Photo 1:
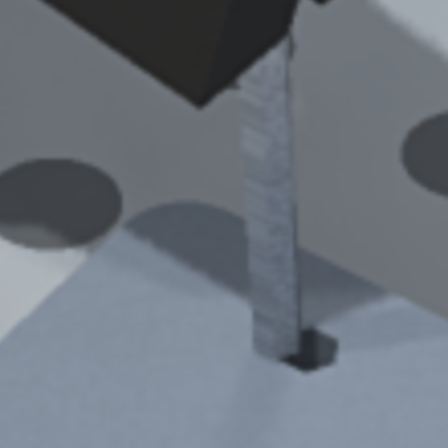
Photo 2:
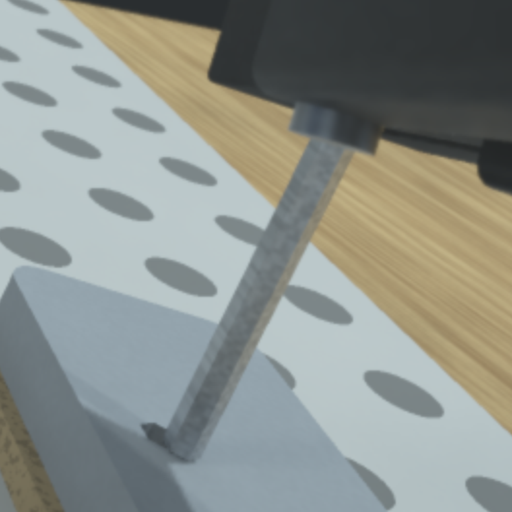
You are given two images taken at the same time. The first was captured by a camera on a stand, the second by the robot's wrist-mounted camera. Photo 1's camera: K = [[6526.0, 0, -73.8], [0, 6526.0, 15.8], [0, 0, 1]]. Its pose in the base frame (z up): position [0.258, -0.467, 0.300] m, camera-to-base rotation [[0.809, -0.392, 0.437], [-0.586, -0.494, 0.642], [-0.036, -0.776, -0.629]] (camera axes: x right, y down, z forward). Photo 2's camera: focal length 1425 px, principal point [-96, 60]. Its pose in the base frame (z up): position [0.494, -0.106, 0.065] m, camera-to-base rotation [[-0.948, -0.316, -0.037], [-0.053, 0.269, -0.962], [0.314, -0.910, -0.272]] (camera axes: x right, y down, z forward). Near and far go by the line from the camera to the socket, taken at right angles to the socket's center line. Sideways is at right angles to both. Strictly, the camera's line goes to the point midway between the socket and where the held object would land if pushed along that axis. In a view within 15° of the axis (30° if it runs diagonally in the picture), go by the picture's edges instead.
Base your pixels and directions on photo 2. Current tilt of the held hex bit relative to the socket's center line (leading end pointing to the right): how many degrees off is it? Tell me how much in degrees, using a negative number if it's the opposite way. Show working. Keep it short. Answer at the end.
Leading end at [180, 450]
20 mm back along its center line: [282, 245]
If it were straight, that would be at [289, 246]
The difference has a component of 6.6 px to the left
At about 13.0 px/mm, that's 6.6 / 13.0 = 0.5 mm
Its back end leans asin(0.5 / 20) = 1° that way, so its leading end points to the right
Answer: 1

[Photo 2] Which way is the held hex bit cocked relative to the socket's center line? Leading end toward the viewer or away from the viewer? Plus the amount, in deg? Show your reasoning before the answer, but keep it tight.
Leading end at [180, 450]
20 mm back along its center line: [282, 245]
If it were straight, that would be at [289, 246]
The difference has a component of 1.6 px toward the viewer
At about 3.09 px/mm, that's 1.6 / 3.09 = 0.5 mm
Its back end leans asin(0.5 / 20) = 1° that way, so its leading end points away from the viewer
Answer: away, 1°

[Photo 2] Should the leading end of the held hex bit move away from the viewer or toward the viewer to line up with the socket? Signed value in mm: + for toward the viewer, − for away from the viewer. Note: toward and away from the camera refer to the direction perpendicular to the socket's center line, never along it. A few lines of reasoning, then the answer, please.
Photo 2: leading end at [180, 450], socket at [162, 436]
Photo 1: leading end at [278, 344], socket at [308, 350]
Let g be the gap along the axis, d the offset away from photo 2's camera, and s the offset to the right in photo 2
s ≈ 1.8 mm
In photo 2 it looks -0.2 mm out along the axis: 0.92 g + 0.39 d = -0.2
In photo 1 it looks 0.6 mm out along the axis: 0.7 g - 0.69 d - 0.19 s = 0.6
Solving: g = 0.3 mm, d = -1.1 mm
Answer: -1.1

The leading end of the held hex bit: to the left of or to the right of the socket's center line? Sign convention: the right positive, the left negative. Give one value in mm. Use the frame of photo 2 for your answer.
1.8
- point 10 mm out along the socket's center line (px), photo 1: [301, 243]
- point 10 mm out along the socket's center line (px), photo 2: [215, 338]
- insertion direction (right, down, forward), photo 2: [-0.39, 0.89, 0.25]
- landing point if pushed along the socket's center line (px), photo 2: [179, 452]
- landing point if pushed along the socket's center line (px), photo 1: [278, 346]
